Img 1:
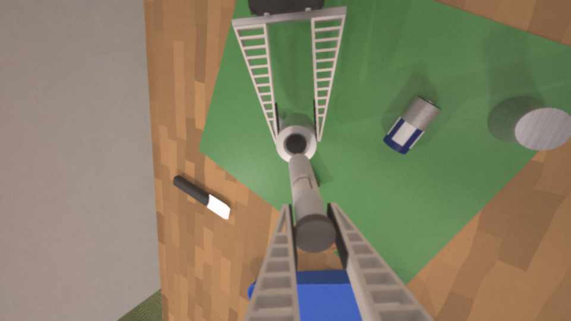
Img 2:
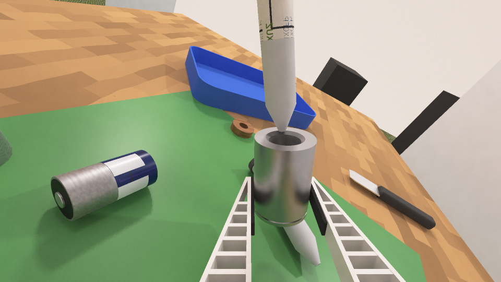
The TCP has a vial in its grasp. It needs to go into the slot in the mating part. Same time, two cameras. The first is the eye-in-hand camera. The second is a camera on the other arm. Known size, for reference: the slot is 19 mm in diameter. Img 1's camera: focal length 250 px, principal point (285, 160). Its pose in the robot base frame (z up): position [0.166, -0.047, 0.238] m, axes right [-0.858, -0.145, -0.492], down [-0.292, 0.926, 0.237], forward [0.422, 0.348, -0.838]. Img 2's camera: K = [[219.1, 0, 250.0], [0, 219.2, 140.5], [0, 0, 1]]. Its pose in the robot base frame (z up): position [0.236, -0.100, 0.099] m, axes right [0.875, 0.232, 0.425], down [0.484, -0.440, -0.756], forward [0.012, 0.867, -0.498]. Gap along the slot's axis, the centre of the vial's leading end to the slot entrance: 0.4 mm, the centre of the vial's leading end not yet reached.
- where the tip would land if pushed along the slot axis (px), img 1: (297, 155)
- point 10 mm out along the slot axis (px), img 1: (295, 149)
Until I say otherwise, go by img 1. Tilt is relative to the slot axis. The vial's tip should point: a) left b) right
b
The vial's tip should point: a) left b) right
b
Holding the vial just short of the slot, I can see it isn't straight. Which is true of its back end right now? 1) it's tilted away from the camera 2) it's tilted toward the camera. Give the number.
1
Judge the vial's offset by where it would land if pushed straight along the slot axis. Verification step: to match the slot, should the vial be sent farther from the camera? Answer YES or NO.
NO
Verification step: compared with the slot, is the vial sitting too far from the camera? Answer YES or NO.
YES
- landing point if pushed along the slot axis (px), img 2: (282, 131)
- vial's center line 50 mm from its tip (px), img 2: (277, 43)
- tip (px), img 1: (297, 155)
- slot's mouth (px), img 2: (285, 137)
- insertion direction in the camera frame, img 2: [0.00, 0.92, 0.40]
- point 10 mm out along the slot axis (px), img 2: (286, 121)
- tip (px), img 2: (282, 130)
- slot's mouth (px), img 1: (296, 145)
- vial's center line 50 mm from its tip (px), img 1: (303, 184)
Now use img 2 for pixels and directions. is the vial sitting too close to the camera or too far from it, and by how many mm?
too far from the camera, 9.8 mm
